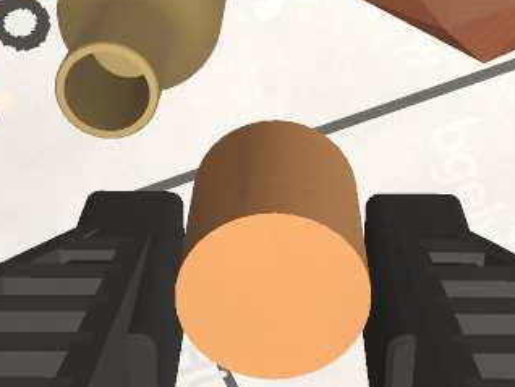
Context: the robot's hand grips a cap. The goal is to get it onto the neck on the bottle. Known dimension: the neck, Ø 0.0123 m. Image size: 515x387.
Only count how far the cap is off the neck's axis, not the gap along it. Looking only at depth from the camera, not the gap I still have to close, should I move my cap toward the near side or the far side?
Toward the near side.
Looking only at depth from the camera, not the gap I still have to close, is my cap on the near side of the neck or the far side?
It's on the far side.
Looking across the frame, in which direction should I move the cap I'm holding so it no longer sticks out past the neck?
To the left.
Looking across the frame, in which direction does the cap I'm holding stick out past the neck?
To the right.
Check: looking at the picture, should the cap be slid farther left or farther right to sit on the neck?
Farther left
